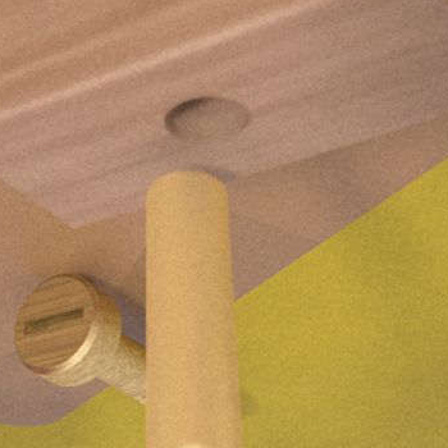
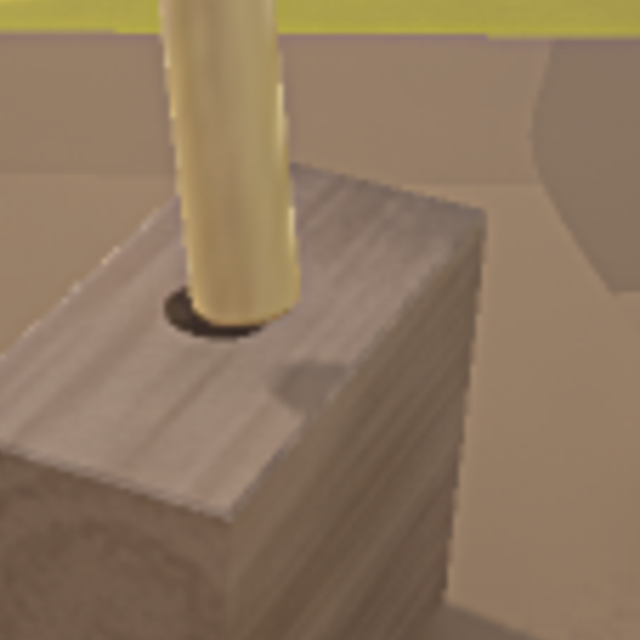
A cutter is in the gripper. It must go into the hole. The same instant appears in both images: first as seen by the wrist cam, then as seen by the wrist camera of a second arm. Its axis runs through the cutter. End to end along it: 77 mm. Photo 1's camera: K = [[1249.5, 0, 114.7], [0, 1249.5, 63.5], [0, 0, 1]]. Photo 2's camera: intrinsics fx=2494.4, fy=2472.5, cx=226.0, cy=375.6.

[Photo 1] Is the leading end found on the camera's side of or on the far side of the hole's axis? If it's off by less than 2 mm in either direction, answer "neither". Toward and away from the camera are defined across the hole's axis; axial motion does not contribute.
far side

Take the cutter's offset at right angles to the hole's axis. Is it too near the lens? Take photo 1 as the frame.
No

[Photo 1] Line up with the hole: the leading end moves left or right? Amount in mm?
right, 3 mm

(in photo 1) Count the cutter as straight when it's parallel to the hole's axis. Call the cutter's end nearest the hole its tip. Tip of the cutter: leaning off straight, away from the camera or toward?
Away

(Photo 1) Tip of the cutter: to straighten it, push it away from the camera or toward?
Toward
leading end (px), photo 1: (186, 191)
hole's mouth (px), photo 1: (207, 120)
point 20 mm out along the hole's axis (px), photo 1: (218, 290)
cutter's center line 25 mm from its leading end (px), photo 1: (192, 386)
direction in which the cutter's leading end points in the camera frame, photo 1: [0.02, -0.69, 0.72]
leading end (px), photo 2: (247, 309)
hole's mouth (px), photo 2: (218, 310)
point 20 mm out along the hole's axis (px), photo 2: (228, 102)
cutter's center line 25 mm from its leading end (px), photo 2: (218, 17)
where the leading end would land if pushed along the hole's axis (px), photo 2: (245, 357)
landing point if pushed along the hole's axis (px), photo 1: (185, 155)
